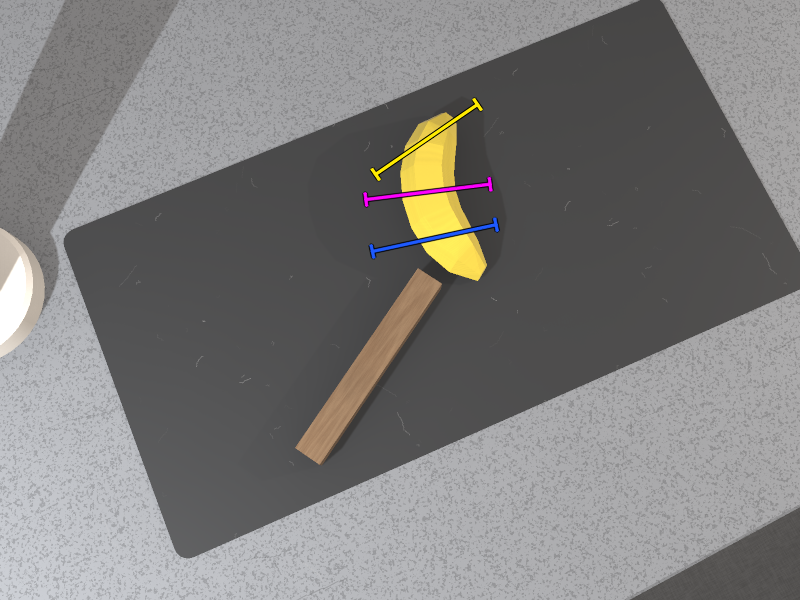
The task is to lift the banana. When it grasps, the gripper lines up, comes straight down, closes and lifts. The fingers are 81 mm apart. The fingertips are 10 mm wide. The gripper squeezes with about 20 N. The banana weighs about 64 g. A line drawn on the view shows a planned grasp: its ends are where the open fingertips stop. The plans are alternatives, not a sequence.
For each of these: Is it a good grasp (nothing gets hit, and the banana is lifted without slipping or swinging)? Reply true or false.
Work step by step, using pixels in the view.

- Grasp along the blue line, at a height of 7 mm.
Open fingertips: [372, 251] and [496, 224]
Way in: clear.
The fingers overlap it by 23 mm from their tips.
Width at the pads: 35 mm
Once gripped, the pads press on it about 10° from head-on.
Weight: about 64 g
Center of mass: [437, 195], 26 mm horizontally from the middle of where it's gripped
The pads can hold that.
Answer: true

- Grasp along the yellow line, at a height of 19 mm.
Open fingertips: [375, 174] and [477, 104]
Way in: clear.
The fingers overlap it by 10 mm from their tips.
They meet a corner or a slope.
That's too steep for friction to hold.
Answer: false
